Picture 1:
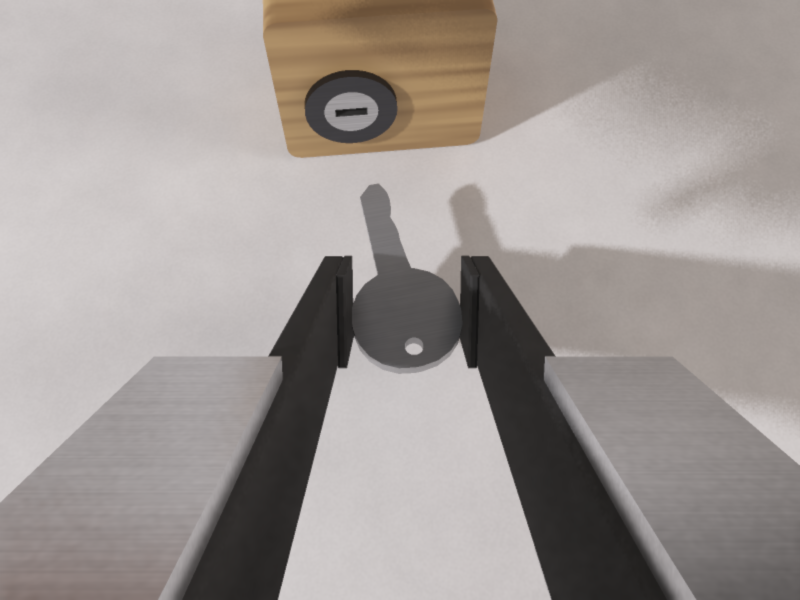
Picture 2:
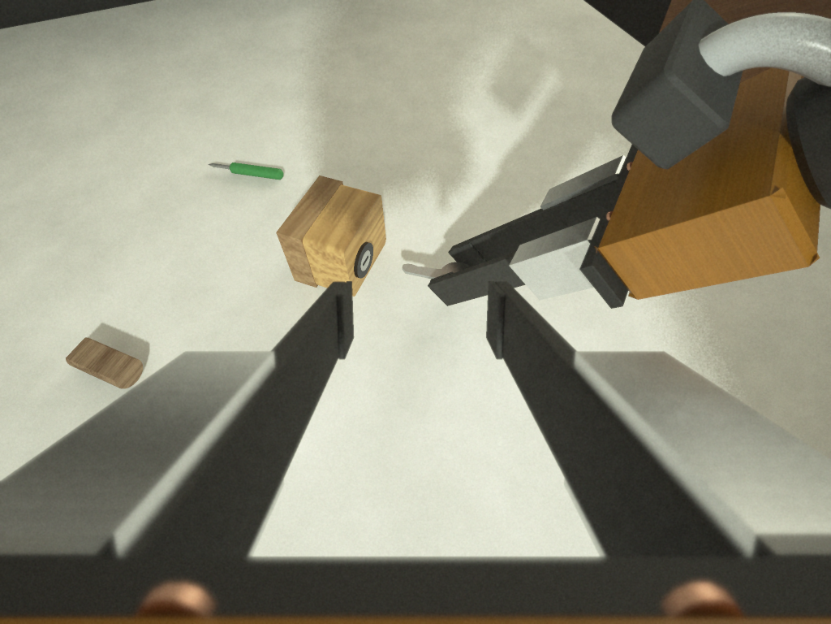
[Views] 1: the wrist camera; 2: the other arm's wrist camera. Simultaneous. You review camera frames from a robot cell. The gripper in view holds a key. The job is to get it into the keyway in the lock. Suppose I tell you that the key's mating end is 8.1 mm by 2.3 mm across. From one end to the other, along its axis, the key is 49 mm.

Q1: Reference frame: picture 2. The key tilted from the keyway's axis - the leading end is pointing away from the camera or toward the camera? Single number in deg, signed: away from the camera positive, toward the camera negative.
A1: -5
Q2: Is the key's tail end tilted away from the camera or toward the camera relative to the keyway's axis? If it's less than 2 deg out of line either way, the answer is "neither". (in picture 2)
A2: away
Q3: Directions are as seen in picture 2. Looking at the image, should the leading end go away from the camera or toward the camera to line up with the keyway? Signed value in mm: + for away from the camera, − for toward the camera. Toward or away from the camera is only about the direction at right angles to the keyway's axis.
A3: -2.4
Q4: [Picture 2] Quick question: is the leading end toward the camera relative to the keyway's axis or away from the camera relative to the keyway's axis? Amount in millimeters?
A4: 2.4 mm away
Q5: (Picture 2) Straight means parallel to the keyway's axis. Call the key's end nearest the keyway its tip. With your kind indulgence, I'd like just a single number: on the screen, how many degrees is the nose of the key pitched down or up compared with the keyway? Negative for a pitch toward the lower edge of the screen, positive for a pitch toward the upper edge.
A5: -5°
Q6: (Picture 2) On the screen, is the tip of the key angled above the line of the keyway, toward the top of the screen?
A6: No
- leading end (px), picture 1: (374, 186)
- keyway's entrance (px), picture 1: (351, 112)
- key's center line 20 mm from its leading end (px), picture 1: (391, 255)
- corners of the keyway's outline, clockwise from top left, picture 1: (334, 109), (367, 107), (367, 114), (335, 116)
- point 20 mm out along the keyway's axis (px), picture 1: (356, 172)
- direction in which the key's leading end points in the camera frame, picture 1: [-0.21, -0.87, 0.44]
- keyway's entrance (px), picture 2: (365, 260)
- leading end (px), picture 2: (402, 266)
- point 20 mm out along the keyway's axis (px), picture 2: (393, 269)
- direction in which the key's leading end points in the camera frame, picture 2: [-0.97, -0.21, 0.15]
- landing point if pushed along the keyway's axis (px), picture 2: (368, 256)
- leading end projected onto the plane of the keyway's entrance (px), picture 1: (366, 111)
